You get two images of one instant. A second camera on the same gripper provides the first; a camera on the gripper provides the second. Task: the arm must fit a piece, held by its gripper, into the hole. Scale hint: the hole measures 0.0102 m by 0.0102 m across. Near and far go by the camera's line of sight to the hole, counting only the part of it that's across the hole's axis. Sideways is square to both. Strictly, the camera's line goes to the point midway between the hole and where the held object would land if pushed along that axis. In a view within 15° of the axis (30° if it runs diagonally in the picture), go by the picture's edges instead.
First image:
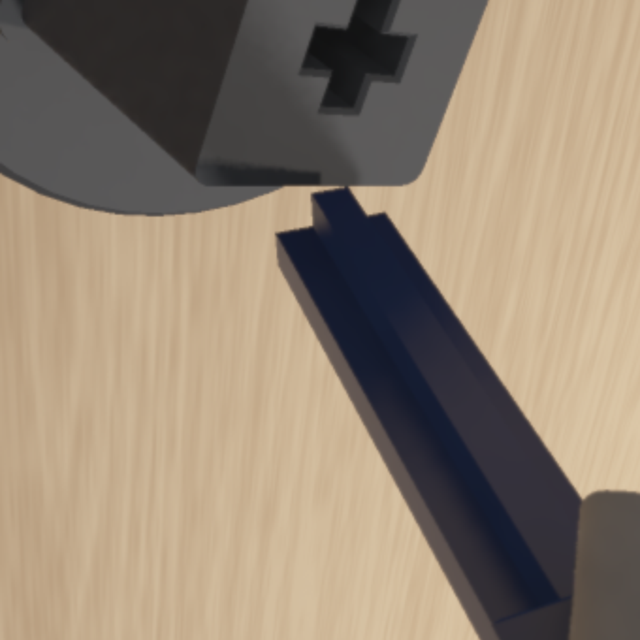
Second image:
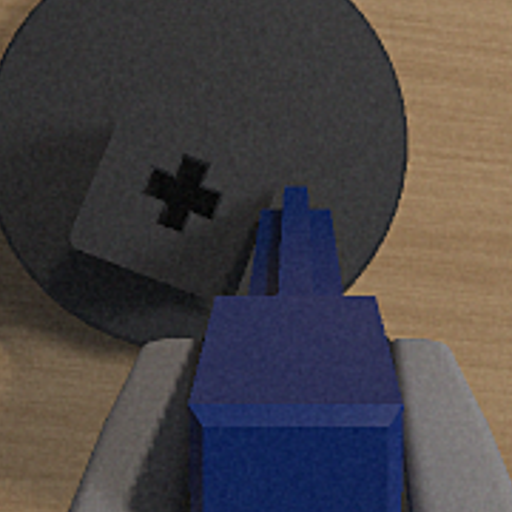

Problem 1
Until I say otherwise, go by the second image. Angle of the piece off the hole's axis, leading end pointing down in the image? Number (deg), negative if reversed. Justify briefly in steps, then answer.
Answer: Leading end at (295, 220)
50 mm back along its center line: (295, 366)
If it were straight, that would be at (357, 190)
The difference has a component of 176.6 px down in the image
At about 11.53 px/mm, that's 176.6 / 11.53 = 15.3 mm
Its rear end leans asin(15.3 / 50) = 18° that way, so its leading end points up in the image
So: -18
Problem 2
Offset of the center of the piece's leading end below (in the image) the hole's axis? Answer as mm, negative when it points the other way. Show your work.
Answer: Leading end at (295, 220), hole at (181, 194)
Gap along the axis ≈ 1.7 mm
Pushed straight in, it lands at (294, 220)
Its miss has a component of 26.0 px down in the image
Scale that way ≈ 7.04 px/mm
Offset = 26.0 / 7.04 = 3.7 mm
So: +3.7
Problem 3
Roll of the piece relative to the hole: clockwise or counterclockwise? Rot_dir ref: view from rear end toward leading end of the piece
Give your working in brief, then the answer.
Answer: Across its leading end, its midline runs from (261, 220) to (330, 220)
Matched to the hole, that would run from (263, 207) to (327, 232)
So it's rolled about 22° counterclockwise
So: counterclockwise
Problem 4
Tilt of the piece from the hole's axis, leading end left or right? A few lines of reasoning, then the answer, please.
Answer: Leading end at (295, 220)
50 mm back along its center line: (295, 366)
If it were straight, that would be at (357, 190)
The difference has a component of 57.9 px left
At about 11.25 px/mm, that's 57.9 / 11.25 = 5.1 mm
Its rear end leans asin(5.1 / 50) = 6° that way, so its leading end points right
So: right
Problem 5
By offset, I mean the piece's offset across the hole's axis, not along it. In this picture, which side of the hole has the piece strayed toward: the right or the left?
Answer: It has strayed toward the right.
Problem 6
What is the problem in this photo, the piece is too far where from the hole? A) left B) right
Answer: B
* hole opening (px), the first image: (359, 54)
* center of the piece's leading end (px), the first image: (330, 235)
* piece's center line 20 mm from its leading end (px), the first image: (411, 368)
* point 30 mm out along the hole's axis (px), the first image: (615, 243)
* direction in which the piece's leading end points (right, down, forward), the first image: [-0.45, -0.54, 0.71]
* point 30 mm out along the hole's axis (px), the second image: (178, 171)
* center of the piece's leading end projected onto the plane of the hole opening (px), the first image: (319, 226)
